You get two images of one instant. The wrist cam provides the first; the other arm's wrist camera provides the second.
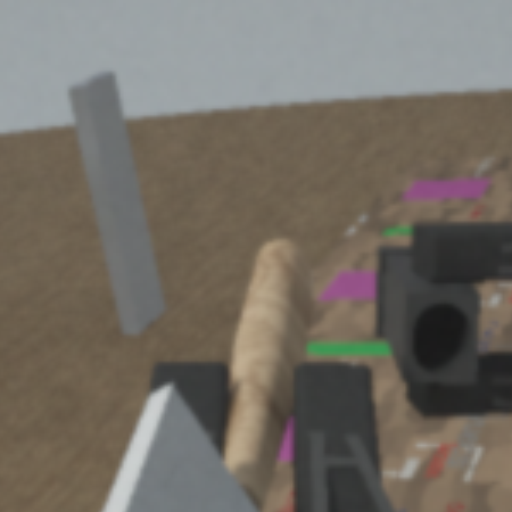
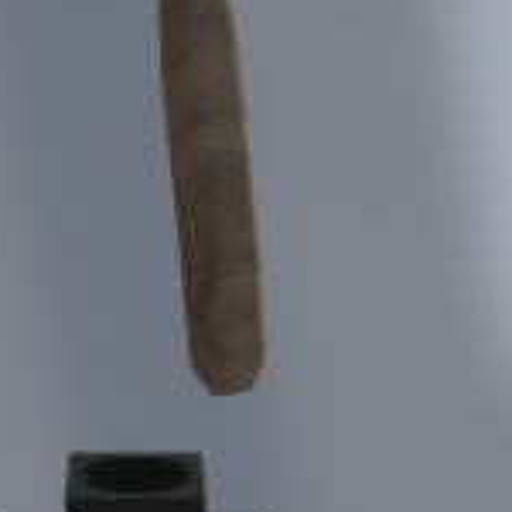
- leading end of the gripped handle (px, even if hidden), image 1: [287, 263]
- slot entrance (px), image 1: [441, 338]
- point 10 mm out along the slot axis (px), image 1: [450, 354]
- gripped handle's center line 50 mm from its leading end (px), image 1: [266, 375]
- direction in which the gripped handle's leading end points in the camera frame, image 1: [0.11, -0.43, 0.90]
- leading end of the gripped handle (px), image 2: [230, 389]
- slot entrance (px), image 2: [135, 474]
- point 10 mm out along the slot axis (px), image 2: [135, 393]
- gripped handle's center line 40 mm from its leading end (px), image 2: [204, 93]
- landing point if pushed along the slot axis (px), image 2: [230, 392]
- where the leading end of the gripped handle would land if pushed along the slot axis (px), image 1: [287, 262]
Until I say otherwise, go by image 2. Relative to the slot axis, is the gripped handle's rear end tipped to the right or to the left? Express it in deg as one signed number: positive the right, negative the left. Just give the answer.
-6
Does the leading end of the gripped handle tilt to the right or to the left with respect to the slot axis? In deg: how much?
right, 6°
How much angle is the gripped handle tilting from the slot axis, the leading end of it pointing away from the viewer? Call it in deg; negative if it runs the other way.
-4
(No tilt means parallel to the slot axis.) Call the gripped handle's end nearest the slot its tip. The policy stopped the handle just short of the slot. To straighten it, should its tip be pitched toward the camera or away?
Its tip should be pitched away from the camera.
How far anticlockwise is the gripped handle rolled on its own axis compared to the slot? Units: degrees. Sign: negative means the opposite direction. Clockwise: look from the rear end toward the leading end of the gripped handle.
+32
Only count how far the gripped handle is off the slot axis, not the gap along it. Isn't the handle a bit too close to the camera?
No
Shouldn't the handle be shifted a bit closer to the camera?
Yes
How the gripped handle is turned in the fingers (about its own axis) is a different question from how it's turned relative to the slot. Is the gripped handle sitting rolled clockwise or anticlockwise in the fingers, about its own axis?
anticlockwise
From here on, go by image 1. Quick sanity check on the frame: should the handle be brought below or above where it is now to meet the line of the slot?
Below
